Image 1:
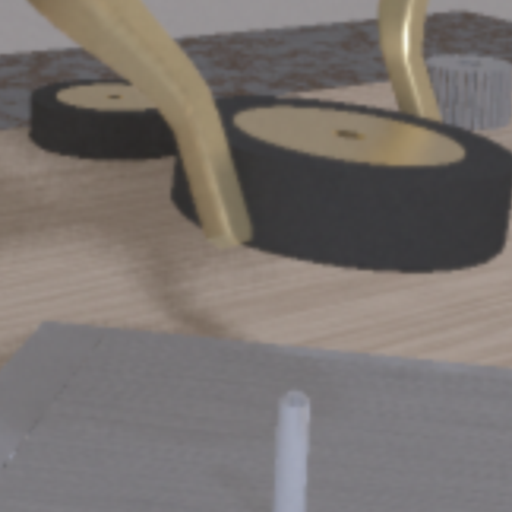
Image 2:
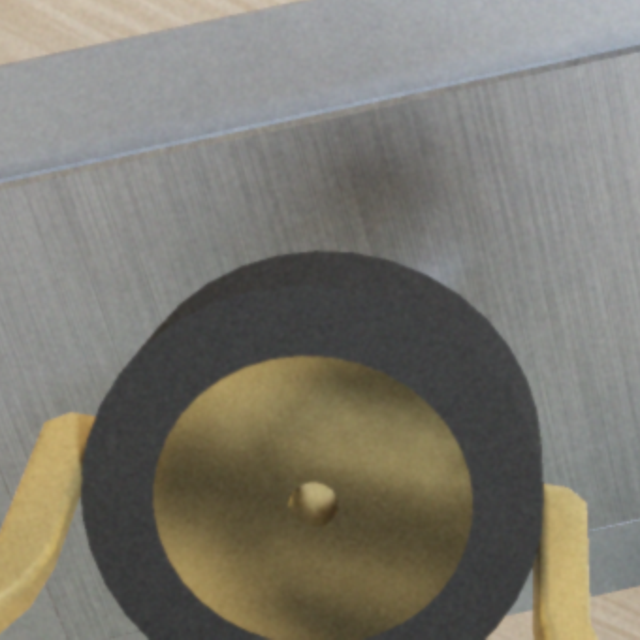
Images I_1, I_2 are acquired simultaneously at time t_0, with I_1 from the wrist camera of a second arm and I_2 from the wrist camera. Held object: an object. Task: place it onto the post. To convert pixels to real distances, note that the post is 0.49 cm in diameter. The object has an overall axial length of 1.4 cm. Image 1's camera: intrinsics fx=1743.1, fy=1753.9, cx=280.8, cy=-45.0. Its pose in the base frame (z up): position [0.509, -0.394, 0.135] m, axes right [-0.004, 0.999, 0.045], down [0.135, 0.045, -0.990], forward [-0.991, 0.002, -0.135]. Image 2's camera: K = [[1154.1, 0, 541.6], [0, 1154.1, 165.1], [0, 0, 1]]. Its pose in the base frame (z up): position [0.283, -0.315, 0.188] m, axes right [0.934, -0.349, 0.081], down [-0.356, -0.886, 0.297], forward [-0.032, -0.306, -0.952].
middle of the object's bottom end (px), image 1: (337, 221)
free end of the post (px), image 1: (294, 393)
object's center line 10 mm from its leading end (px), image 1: (345, 159)
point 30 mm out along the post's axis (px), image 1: (303, 205)
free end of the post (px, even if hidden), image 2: (418, 369)
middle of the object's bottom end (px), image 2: (332, 449)
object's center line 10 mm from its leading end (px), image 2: (319, 488)
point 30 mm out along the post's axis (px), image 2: (413, 481)
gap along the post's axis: 25.1 mm
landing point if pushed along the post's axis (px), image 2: (347, 359)
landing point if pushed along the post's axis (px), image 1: (329, 373)
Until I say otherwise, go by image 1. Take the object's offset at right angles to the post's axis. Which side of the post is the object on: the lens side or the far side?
the far side
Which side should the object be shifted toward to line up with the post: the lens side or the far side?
the lens side
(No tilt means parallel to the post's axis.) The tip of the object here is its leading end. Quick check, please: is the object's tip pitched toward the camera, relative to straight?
Yes
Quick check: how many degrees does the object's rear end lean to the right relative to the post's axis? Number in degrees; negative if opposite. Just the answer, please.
5
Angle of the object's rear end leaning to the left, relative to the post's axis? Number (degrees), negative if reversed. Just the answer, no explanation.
-5
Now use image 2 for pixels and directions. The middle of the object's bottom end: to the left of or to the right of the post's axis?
left
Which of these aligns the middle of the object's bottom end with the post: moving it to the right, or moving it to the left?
right
